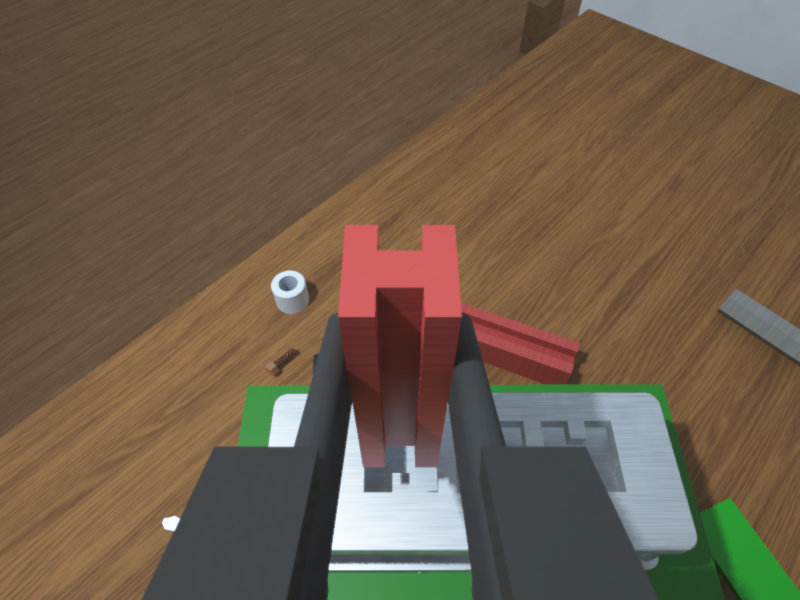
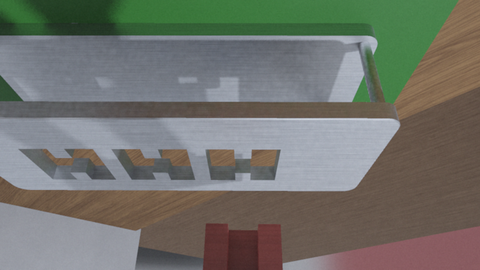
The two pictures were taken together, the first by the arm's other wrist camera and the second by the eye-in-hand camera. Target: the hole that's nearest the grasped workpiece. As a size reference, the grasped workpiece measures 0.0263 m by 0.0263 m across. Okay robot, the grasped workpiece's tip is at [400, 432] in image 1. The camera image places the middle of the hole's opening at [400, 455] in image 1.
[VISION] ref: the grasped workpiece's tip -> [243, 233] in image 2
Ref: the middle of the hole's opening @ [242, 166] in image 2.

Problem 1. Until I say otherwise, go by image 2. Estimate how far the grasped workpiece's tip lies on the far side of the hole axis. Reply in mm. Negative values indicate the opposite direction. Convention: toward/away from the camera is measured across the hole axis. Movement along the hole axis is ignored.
-1.6
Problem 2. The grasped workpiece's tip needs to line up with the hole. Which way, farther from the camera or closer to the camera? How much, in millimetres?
farther, 1.6 mm
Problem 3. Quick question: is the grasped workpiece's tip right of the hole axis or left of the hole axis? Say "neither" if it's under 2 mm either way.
neither
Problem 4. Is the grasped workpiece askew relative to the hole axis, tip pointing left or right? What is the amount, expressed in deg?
right, 0.4°
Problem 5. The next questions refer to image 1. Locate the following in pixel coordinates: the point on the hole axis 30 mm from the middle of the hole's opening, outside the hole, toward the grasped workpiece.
[400, 427]
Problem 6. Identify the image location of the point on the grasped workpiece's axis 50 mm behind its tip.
[400, 368]
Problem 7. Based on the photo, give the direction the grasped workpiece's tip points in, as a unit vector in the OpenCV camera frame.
[0.00, 0.57, 0.82]
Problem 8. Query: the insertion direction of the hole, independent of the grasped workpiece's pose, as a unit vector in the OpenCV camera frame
[0.01, 0.57, 0.82]
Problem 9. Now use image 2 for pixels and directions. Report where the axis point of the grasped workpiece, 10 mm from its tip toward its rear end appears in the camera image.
[242, 261]
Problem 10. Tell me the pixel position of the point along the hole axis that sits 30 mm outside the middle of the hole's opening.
[242, 236]
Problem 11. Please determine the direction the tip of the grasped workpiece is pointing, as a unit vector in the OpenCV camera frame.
[0.01, -0.86, 0.52]
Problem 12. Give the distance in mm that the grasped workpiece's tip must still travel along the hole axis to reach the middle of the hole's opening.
29.6 mm
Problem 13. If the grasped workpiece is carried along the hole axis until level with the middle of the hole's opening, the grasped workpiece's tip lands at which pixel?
[243, 164]
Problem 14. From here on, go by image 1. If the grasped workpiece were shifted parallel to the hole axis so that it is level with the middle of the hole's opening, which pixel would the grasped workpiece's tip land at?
[400, 459]
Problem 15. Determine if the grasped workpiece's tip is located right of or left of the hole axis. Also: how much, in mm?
left, 0.2 mm
